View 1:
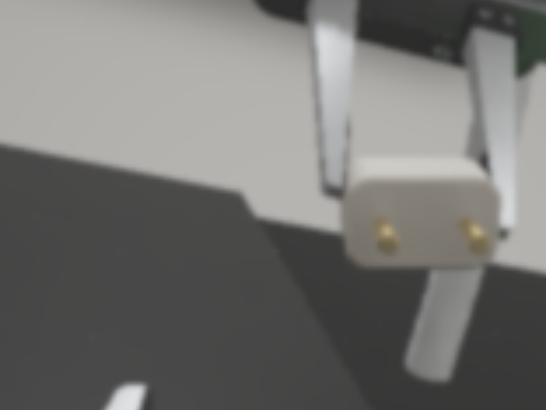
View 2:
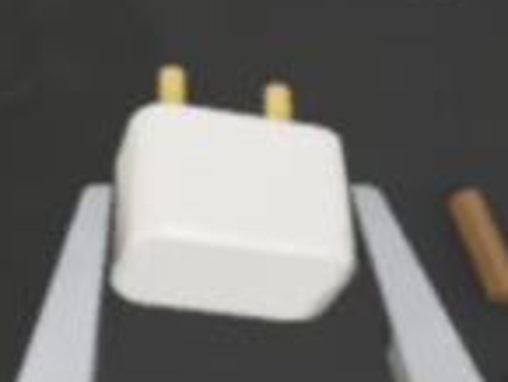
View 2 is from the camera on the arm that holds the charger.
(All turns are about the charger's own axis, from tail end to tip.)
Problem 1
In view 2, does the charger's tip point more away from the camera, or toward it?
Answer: Away
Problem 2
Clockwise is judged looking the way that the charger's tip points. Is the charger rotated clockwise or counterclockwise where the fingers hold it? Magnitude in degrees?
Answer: Clockwise, 14 deg
